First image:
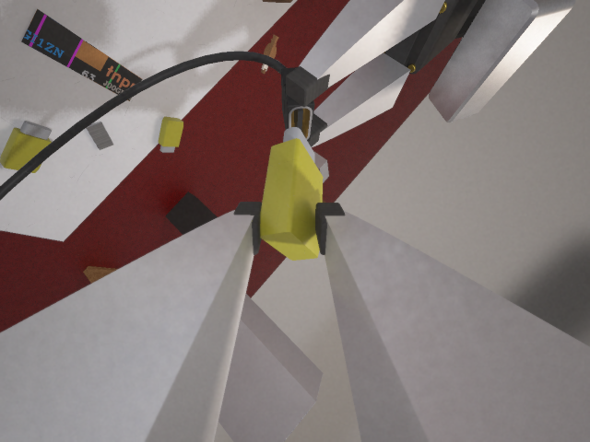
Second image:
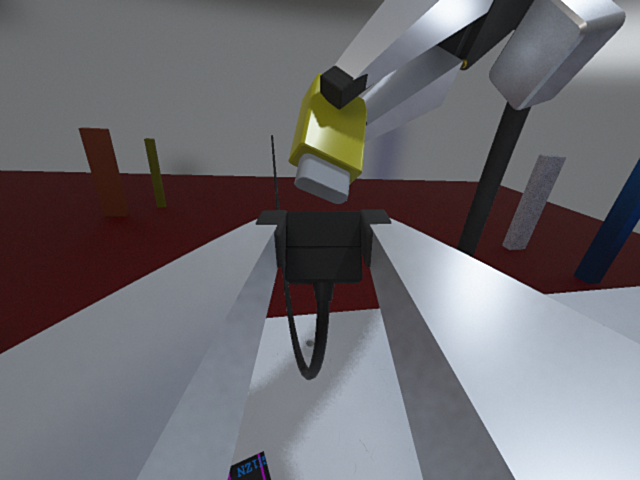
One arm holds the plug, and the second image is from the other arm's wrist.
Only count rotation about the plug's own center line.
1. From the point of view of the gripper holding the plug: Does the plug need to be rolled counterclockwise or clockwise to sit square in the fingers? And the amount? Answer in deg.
clockwise, 28°

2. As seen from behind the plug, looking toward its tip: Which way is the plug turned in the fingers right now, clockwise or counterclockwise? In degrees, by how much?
counterclockwise, 28°

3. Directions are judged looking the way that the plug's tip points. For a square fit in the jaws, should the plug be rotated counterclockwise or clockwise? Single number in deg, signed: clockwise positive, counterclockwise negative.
+28
